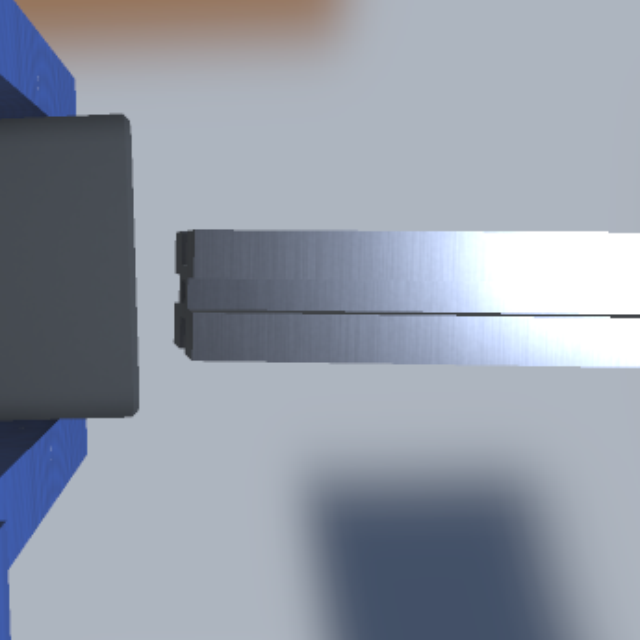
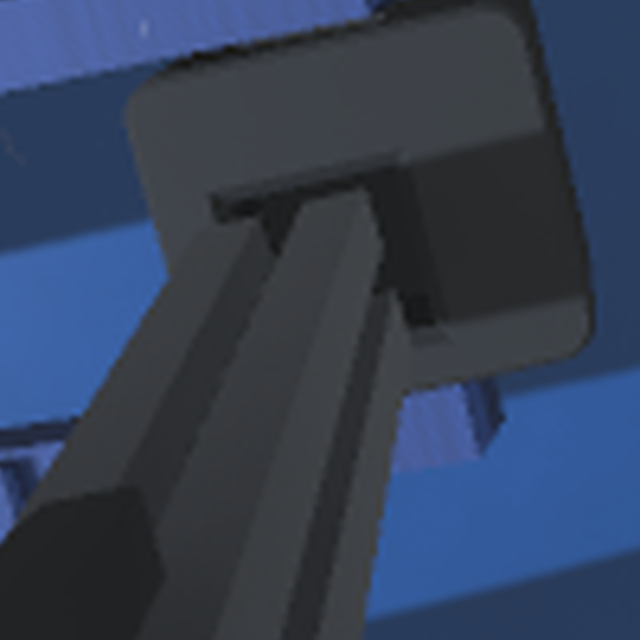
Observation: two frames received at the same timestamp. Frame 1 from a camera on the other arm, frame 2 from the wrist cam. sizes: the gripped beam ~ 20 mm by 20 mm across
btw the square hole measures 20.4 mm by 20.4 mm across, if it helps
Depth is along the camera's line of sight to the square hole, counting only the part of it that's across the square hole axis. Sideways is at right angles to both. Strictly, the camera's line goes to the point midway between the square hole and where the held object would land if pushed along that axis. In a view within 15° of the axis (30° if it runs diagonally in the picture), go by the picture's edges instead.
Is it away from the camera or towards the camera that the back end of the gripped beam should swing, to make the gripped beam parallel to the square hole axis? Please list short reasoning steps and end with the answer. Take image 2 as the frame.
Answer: If it were straight, the gripped beam would be seen about 16° from end-on
It's seen about 18° from end-on
Its back end leans 18 - 16 = 2° away from the camera, so its tip points towards the camera
=> towards

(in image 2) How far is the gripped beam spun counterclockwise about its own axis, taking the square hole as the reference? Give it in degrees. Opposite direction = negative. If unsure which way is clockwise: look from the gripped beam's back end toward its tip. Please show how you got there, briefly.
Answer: Across its tip, its midline runs from x=223, y=311 to x=388, y=268
Matched to the square hole, that would run from x=222, y=308 to x=389, y=271
So it's rolled about 2° counterclockwise
=> 2

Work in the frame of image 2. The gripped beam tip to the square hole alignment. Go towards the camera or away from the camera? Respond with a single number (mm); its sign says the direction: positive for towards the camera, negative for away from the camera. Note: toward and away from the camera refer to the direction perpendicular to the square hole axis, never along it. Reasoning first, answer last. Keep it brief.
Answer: Image 2: tip at x=305, y=290, square hole at x=331, y=267
Image 1: tip at x=183, y=291, square hole at x=126, y=292
Let g be the gap along the axis, d the offset away from image 2's camera, and s the offset to the right in image 2
s ≈ -1.6 mm
In image 2 it looks 3.6 mm out along the axis: 0.26 g + 0.97 d + 0.01 s = 3.6
In image 1 it looks 9.3 mm out along the axis: 1.0 g + 0.04 d - 0.06 s = 9.3
Solving: g = 9.2 mm, d = 1.3 mm
=> 1.3

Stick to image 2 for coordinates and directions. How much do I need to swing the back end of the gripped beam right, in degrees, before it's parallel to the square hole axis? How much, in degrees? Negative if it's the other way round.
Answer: -2

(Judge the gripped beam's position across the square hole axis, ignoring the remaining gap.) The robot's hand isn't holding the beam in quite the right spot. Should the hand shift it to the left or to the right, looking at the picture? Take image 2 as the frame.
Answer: It should shift it to the right.

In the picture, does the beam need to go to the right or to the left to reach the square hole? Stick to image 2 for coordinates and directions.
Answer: It needs to go to the right.
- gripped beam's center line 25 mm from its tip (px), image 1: x=336, y=293
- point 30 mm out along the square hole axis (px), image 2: x=301, y=333
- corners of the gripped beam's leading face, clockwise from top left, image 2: x=197, y=231, x=364, y=187, x=412, y=347, x=248, y=389
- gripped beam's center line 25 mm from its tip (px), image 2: x=280, y=358
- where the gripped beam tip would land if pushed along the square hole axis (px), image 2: x=314, y=271
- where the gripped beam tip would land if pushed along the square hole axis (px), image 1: x=127, y=293
